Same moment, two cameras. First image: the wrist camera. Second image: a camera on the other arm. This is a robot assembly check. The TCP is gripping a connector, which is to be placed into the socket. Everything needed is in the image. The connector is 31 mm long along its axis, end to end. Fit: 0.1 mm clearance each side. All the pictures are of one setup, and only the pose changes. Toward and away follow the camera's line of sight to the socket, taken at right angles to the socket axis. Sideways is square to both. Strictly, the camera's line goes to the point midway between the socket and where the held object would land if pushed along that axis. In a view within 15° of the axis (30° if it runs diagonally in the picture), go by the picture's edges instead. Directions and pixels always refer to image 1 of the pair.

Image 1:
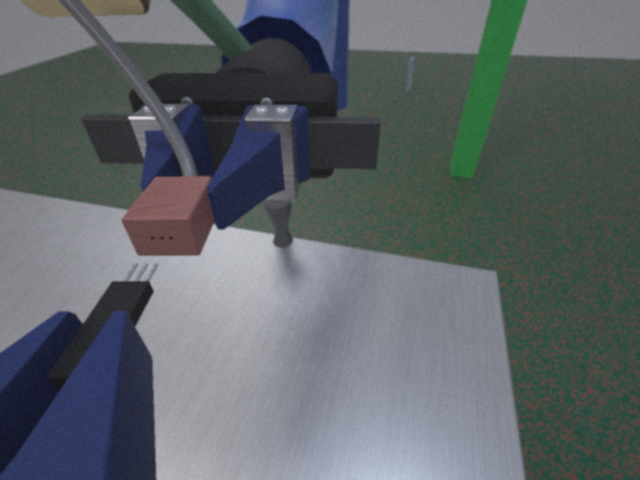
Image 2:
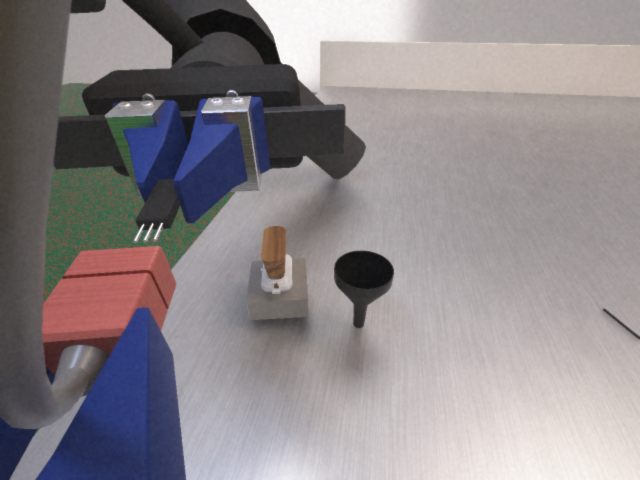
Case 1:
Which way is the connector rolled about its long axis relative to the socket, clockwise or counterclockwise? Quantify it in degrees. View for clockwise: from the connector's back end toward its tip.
0.0°
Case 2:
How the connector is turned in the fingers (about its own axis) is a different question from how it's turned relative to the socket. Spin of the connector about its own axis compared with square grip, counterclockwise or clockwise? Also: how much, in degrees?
0.0°
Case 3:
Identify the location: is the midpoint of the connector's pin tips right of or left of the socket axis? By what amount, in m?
0.0000 m
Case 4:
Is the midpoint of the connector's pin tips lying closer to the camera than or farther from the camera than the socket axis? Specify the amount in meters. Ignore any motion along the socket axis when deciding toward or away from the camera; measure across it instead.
0.0000 m
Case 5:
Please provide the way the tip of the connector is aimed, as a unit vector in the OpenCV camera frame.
[0.00, -0.62, 0.78]

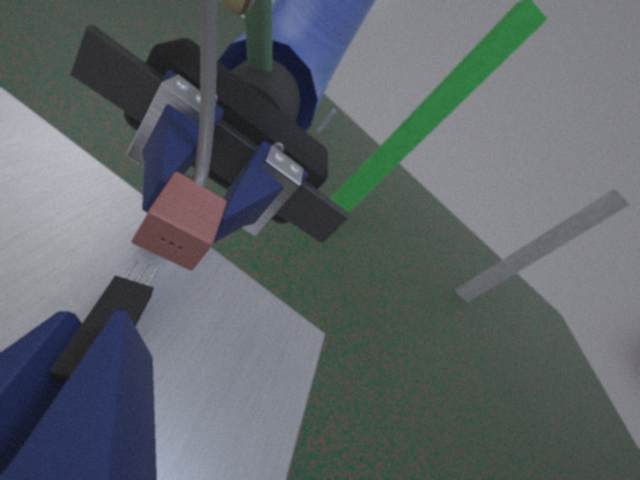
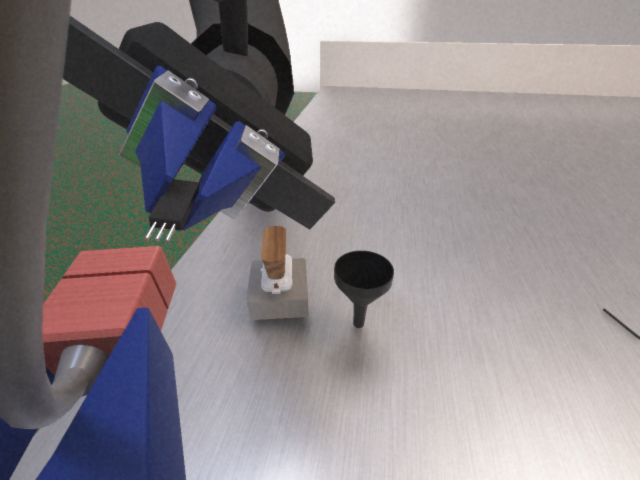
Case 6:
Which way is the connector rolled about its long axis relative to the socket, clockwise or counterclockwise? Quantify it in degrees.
11.6° counterclockwise
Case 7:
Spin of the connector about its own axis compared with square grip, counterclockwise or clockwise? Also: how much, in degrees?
28.2° clockwise
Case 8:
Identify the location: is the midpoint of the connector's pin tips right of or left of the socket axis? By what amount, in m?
0.0031 m left
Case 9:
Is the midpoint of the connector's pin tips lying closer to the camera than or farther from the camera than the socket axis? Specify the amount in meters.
0.0003 m closer
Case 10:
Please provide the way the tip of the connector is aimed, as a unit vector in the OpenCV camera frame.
[0.00, -0.62, 0.78]

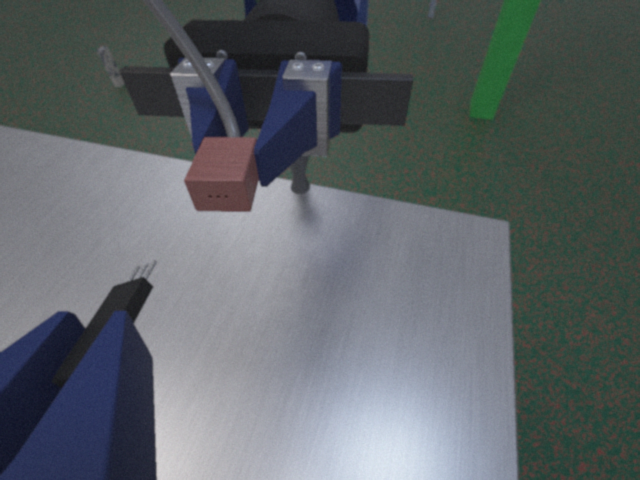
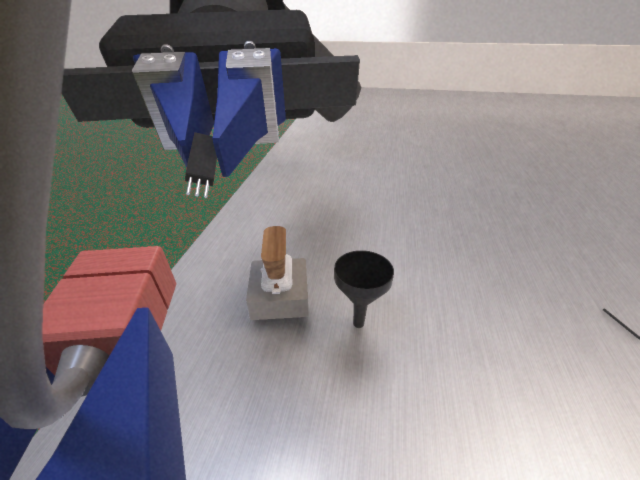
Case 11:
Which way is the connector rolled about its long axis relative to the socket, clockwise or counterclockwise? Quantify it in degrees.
20.0° counterclockwise
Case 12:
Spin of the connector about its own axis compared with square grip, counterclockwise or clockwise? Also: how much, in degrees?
20.0° counterclockwise
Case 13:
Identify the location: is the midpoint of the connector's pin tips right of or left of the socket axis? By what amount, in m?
0.0104 m left
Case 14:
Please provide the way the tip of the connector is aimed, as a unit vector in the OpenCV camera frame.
[0.00, -0.62, 0.78]

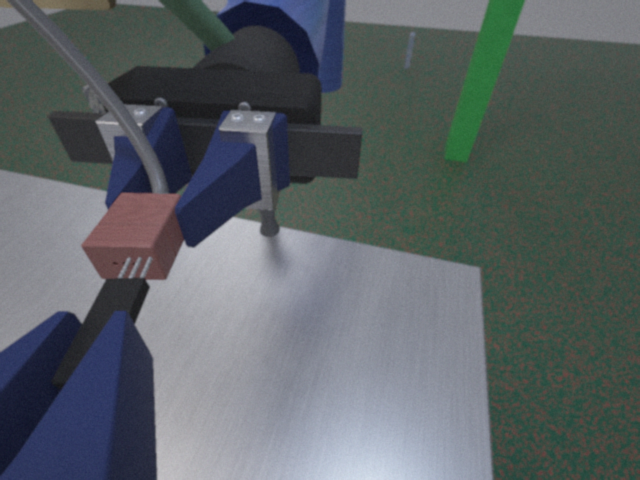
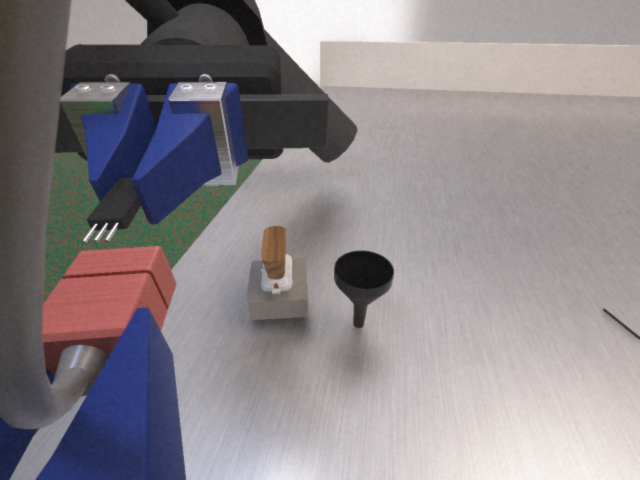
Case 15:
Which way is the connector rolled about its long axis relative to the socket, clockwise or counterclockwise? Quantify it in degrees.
2.0° counterclockwise
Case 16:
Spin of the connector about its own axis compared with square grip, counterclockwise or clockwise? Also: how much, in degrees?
0.0°
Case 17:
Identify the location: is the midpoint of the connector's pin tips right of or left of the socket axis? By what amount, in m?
0.0024 m right
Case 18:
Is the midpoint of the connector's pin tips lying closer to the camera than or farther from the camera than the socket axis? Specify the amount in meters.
0.0093 m closer
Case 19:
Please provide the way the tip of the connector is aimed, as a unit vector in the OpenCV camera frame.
[-0.03, -0.71, 0.71]

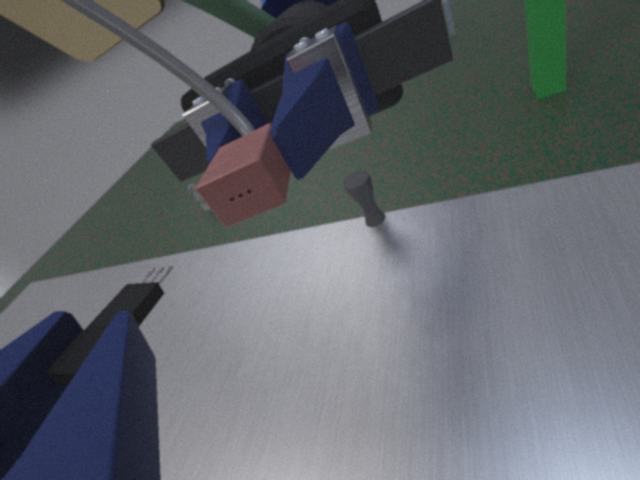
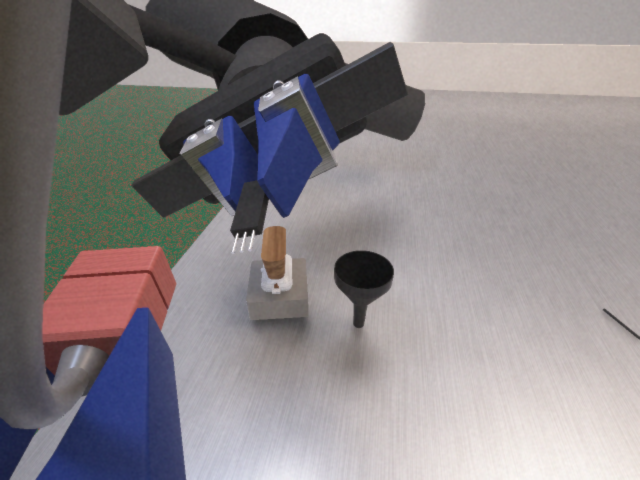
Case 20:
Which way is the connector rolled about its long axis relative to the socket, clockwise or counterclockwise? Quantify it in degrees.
13.0° clockwise
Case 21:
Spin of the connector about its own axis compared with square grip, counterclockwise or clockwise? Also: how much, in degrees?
11.4° counterclockwise
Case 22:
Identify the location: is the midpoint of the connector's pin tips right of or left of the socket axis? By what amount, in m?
0.0093 m left
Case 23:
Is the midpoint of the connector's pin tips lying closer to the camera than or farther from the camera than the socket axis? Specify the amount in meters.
0.0234 m farther
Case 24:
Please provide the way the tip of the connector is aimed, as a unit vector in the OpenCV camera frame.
[0.16, -0.57, 0.81]
